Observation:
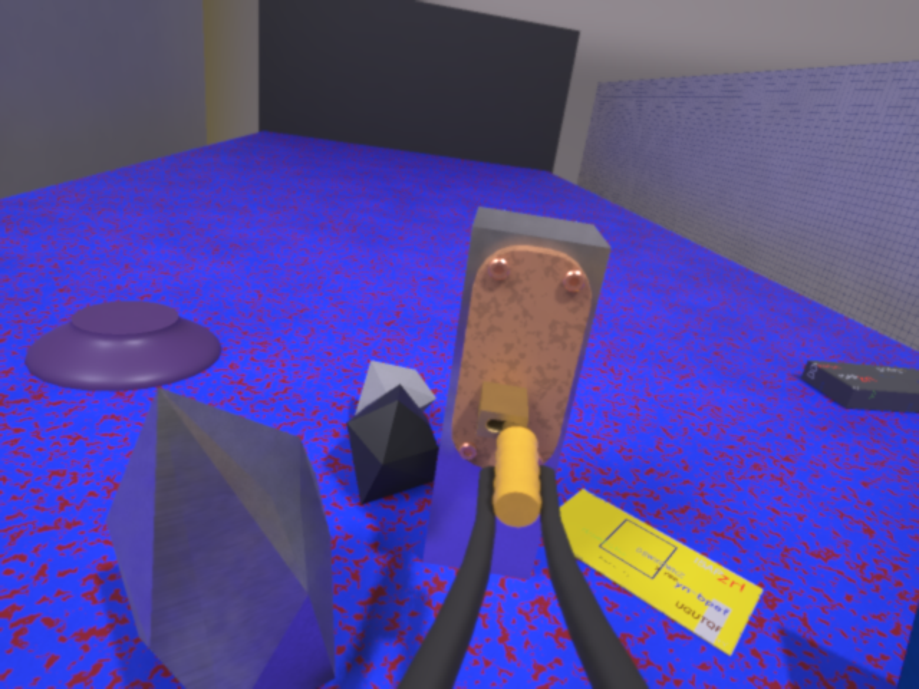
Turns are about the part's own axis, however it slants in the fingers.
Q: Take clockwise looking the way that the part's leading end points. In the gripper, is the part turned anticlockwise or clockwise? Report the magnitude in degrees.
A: Clockwise, 21°
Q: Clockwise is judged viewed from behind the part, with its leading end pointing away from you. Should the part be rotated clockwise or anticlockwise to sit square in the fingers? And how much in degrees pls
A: Anticlockwise, 21°
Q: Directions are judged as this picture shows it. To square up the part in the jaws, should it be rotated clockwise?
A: No
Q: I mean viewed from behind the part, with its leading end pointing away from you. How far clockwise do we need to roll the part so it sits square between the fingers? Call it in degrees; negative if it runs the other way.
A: -21
